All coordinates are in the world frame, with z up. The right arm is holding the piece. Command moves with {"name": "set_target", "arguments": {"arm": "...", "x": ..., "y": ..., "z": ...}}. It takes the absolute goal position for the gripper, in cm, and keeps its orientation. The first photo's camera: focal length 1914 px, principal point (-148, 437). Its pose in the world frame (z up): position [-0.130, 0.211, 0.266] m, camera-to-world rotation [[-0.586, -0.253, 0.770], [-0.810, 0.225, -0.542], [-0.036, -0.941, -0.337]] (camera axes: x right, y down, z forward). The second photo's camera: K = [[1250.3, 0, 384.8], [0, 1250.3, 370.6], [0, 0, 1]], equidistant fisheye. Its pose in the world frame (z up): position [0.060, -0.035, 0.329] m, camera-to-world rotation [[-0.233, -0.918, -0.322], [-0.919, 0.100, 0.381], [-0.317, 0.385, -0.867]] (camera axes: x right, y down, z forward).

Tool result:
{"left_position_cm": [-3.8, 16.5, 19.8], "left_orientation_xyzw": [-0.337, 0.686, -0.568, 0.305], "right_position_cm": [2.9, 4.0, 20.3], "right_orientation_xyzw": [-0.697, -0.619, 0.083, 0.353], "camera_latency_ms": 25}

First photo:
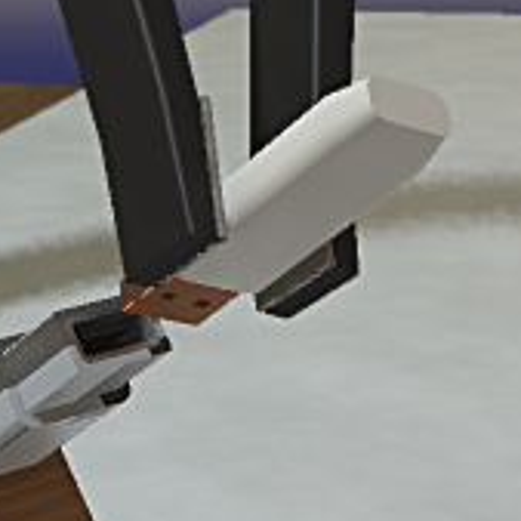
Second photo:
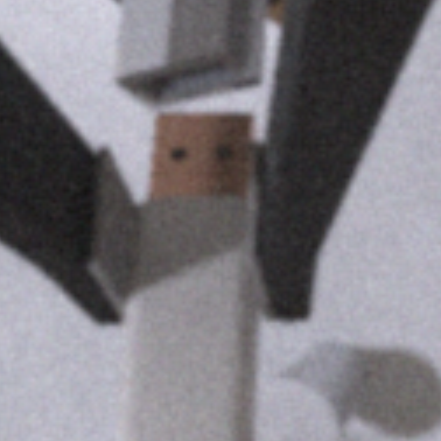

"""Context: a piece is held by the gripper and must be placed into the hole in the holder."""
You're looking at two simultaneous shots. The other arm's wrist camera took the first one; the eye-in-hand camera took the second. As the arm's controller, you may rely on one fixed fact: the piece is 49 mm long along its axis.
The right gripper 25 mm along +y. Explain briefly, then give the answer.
Now at [2.9, 4.0, 20.3]
Move by [0.0, 2.5, 0.0]
x: 2.9 + 0.0 = 2.9
y: 4.0 + 2.5 = 6.5
z: 20.3 + 0.0 = 20.3
Answer: {"name": "set_target", "arguments": {"arm": "right", "x": 2.9, "y": 6.5, "z": 20.3}}
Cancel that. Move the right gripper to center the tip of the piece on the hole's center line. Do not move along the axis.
{"name": "set_target", "arguments": {"arm": "right", "x": 2.9, "y": 4.3, "z": 20.3}}
